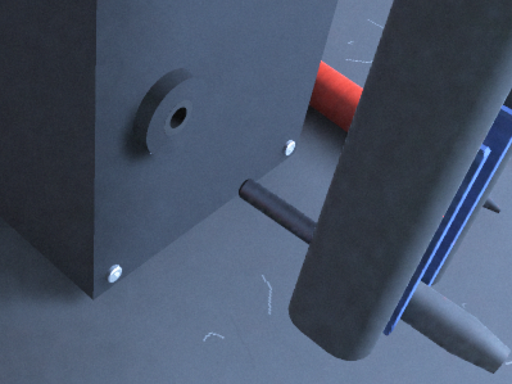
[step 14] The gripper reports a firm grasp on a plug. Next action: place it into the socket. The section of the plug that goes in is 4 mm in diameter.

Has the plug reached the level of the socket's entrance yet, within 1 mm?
No
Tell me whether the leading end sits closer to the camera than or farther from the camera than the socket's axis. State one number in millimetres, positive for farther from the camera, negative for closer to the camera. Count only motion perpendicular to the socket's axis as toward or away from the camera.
-0.4
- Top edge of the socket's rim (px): (185, 107)
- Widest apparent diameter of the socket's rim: 24 px
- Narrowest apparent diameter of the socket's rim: 12 px
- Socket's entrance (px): (178, 117)
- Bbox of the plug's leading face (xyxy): [238, 179, 248, 192]
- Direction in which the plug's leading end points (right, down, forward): [-0.76, -0.56, 0.33]
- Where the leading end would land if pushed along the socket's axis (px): (167, 131)
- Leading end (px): (243, 186)
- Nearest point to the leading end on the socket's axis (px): (254, 171)
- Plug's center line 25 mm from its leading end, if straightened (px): (356, 267)
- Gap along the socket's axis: 19.2 mm
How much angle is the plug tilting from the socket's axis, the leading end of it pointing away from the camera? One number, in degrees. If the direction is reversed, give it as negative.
-5
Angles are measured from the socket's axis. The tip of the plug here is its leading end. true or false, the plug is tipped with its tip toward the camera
true
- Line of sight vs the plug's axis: 73°
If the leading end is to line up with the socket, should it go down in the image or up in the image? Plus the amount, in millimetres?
3.4 mm up
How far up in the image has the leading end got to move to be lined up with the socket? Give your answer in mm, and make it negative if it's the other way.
3.4
